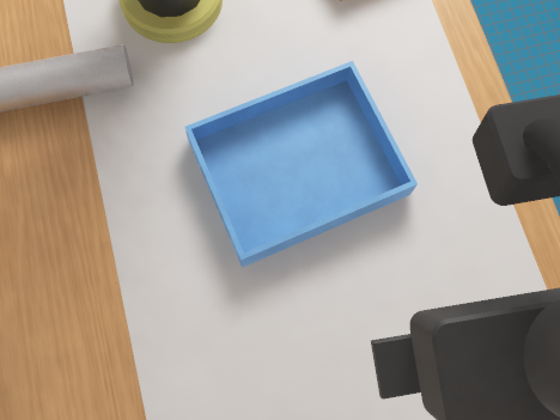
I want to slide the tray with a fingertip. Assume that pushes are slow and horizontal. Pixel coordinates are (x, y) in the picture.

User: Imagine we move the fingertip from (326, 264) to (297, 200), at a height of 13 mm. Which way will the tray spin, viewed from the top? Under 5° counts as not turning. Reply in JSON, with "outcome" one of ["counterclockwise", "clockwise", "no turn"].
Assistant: {"outcome": "clockwise"}
